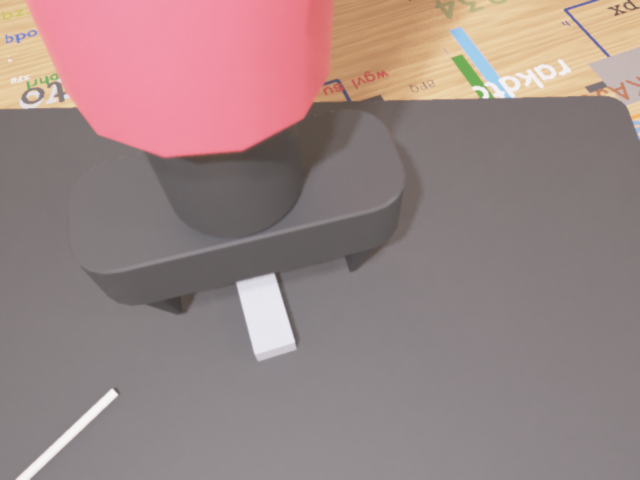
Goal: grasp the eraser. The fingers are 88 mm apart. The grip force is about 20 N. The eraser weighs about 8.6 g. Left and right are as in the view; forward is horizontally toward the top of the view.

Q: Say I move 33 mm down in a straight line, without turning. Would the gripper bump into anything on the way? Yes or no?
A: Yes
